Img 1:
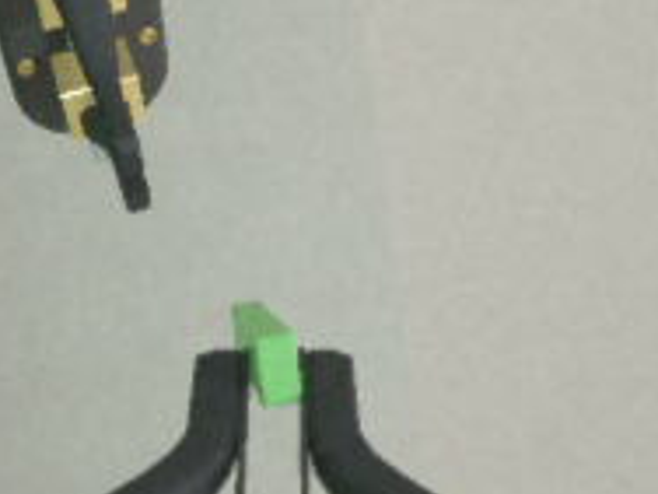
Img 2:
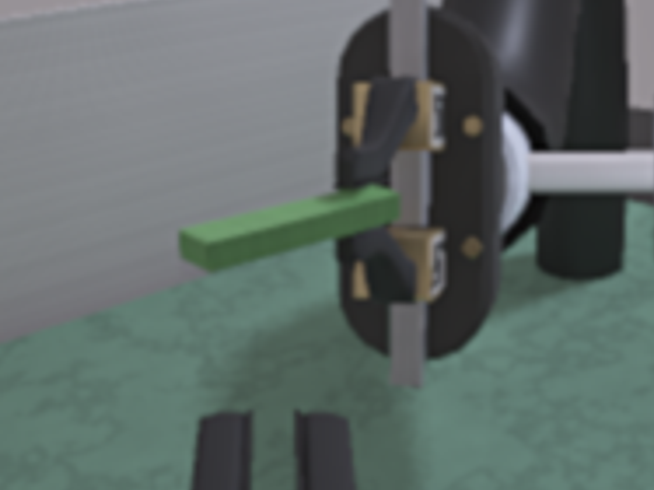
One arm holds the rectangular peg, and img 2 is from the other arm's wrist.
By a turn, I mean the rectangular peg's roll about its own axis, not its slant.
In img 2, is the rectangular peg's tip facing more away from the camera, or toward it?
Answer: toward
